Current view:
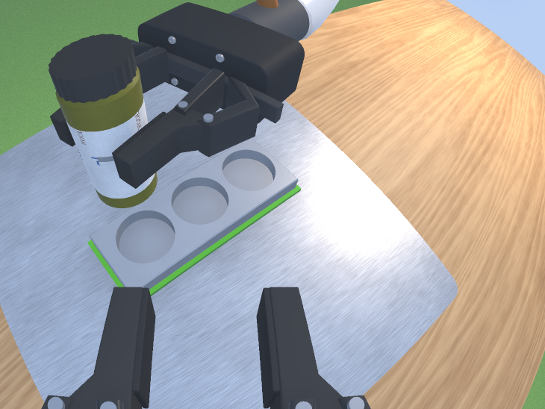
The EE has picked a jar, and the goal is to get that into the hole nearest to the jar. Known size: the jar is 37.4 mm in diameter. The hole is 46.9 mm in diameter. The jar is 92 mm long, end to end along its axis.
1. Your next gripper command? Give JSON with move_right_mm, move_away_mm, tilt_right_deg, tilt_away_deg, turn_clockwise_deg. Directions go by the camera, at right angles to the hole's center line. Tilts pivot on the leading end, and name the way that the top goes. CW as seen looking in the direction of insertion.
{"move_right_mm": 1.4, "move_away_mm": 1.5, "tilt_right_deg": 0, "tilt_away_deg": 0, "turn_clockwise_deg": 0}
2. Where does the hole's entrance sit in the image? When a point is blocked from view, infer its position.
(145, 235)
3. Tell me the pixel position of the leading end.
(127, 184)
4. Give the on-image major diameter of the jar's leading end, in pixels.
55 px
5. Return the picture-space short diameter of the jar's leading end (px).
42 px
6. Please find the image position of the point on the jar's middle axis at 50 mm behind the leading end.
(109, 124)
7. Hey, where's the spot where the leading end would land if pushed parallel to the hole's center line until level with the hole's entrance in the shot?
(143, 237)
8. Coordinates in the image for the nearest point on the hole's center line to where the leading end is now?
(128, 181)
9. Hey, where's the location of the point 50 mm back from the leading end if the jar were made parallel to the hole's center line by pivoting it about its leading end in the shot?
(109, 124)
